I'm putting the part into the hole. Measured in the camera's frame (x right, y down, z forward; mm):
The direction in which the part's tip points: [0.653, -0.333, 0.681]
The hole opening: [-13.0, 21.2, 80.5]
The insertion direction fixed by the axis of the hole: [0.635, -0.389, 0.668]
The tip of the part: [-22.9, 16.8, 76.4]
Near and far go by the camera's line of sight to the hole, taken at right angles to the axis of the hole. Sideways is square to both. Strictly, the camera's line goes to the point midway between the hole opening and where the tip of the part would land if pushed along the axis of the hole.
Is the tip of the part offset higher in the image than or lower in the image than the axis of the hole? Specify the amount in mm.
Higher, 9.1 mm
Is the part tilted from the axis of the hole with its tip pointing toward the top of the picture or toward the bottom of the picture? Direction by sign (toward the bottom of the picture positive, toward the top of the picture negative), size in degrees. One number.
3
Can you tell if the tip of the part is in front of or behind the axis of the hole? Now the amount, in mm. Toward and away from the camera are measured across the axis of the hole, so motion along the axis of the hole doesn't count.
Behind, 0.2 mm
